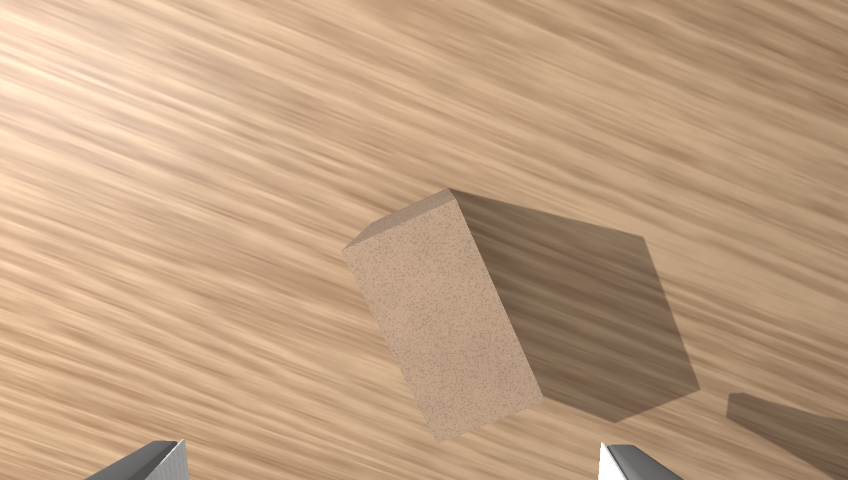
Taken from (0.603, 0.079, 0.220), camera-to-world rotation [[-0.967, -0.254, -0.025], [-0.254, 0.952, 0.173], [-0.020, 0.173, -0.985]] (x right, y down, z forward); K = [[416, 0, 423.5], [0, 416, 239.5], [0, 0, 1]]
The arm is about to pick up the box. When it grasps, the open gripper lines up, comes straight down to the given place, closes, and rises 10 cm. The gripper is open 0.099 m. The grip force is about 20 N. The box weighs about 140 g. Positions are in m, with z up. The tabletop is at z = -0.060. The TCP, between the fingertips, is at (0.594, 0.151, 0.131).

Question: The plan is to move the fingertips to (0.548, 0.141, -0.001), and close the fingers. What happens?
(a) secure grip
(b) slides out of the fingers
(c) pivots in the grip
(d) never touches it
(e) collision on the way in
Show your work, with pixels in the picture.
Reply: Open fingertips: (410, 301) and (590, 301)
Their height above the table: 0.059 m
Way in: a finger hits the box at (405, 342).
Answer: e
